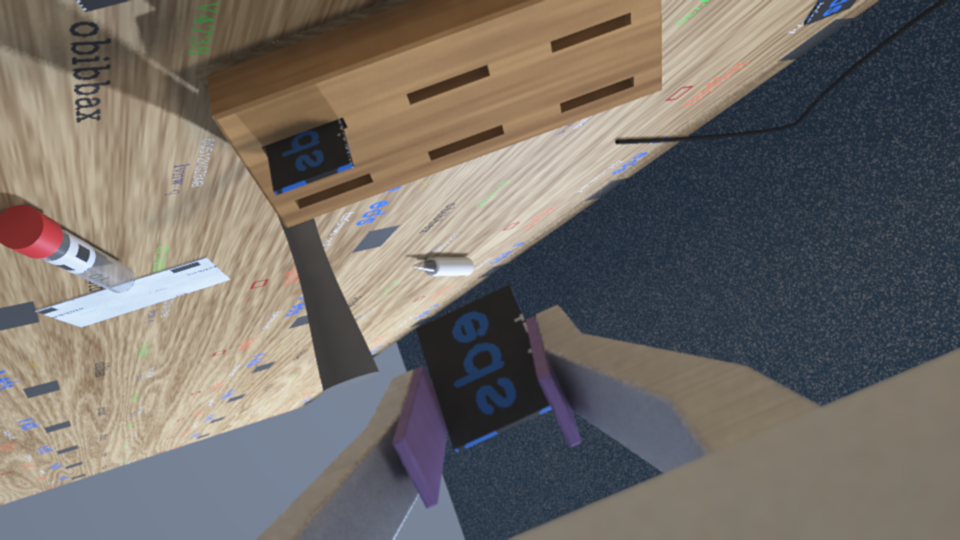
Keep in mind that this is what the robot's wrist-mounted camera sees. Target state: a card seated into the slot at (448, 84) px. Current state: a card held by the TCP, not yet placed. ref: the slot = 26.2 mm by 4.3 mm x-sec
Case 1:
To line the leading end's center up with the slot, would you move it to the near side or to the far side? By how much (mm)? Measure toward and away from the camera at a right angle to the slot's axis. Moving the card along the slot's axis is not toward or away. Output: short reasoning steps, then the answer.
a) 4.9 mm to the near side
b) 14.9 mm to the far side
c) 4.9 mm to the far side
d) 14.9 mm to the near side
Leading end at (463,308), slot at (448,84)
Gap along the axis ≈ 83.5 mm
Pushed straight in, it lands at (388,94)
Its miss has a component of 13.3 px to the near side
Scale that way ≈ 2.72 px/mm
Offset = 13.3 / 2.72 = 4.9 mm
So: c

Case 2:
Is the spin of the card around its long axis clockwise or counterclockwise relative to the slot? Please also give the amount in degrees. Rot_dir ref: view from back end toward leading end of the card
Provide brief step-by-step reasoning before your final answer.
Across its leading end, its midline runs from (417,330) to (510,286)
Matched to the slot, that would run from (414,326) to (511,289)
So it's rolled about 7° counterclockwise
So: Counterclockwise, 7°

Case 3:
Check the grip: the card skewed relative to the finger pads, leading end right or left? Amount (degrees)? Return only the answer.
Left, 1°

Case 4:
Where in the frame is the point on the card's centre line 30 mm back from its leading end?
(504,419)

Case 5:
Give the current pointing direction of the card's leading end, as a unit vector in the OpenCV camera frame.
[-0.31, -0.74, 0.60]

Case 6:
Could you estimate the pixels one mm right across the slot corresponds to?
3.3
